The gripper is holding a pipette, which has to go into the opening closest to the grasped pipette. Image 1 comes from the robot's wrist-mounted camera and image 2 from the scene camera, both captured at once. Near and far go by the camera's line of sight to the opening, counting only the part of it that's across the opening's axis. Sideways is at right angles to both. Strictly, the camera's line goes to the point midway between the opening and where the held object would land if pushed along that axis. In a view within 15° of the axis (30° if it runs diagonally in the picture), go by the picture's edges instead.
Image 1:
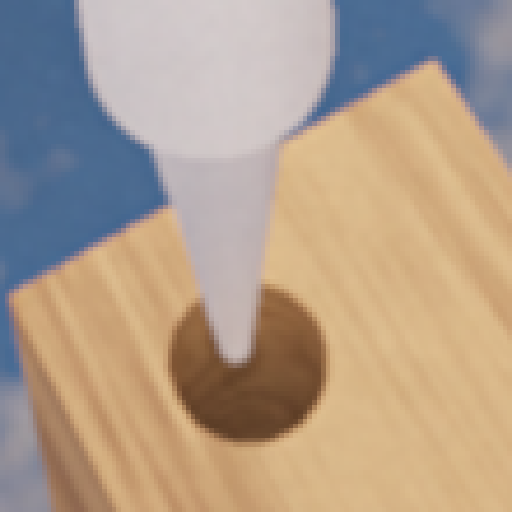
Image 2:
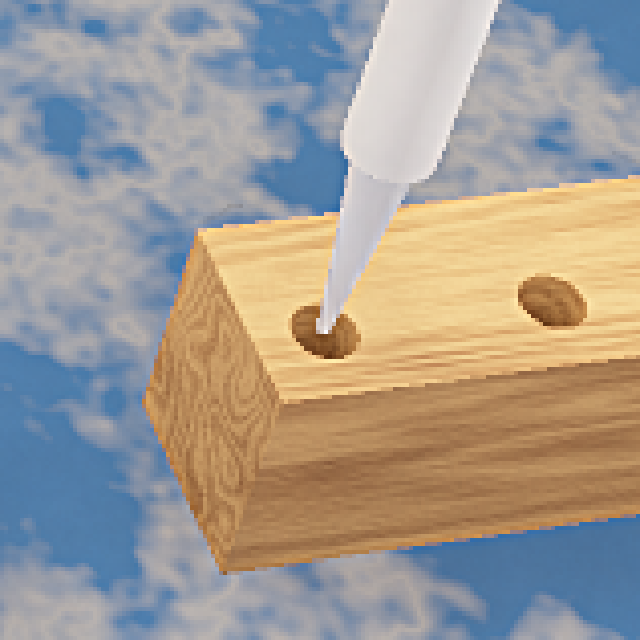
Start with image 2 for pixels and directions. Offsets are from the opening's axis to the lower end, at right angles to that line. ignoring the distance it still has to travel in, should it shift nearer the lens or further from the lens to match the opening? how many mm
further from the lens, 0.8 mm
